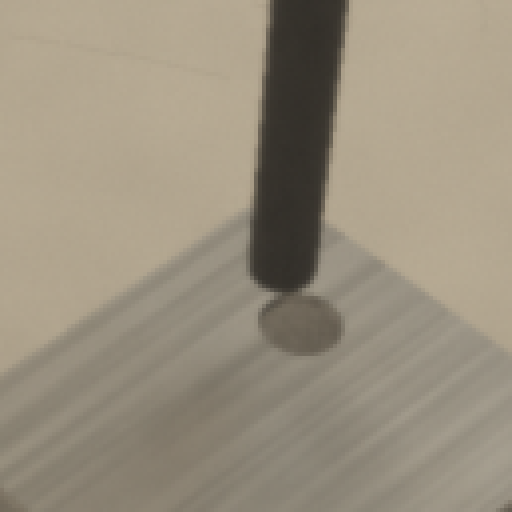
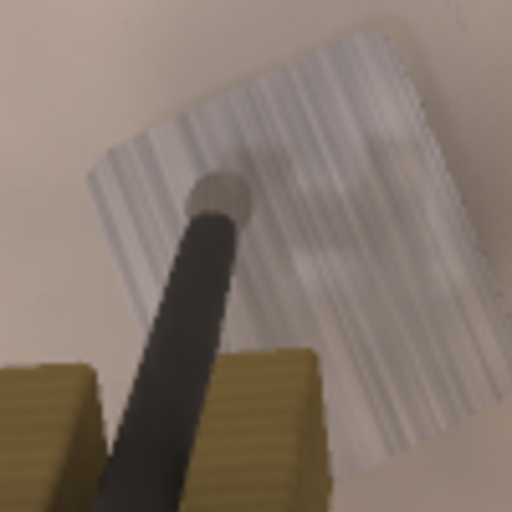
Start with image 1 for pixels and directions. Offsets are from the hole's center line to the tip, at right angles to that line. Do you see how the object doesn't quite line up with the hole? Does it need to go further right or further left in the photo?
It needs to go further right.
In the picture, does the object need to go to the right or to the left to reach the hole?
It needs to go to the right.
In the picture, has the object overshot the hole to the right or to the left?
It has overshot to the left.
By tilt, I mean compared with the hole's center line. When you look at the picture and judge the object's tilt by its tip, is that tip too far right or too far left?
The tip is too far right.
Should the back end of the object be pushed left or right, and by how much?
Right, 2°
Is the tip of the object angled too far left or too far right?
Too far right
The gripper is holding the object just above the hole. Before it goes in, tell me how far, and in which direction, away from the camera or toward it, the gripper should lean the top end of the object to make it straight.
8 degrees, away from the camera
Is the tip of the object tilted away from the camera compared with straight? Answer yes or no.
yes
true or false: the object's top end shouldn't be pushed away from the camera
false
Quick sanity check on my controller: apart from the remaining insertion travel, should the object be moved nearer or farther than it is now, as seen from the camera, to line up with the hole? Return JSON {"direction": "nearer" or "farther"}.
{"direction": "farther"}
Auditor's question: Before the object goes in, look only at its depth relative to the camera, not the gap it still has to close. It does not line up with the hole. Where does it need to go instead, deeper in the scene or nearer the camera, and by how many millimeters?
Deeper in the scene, 2.1 mm
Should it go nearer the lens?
No
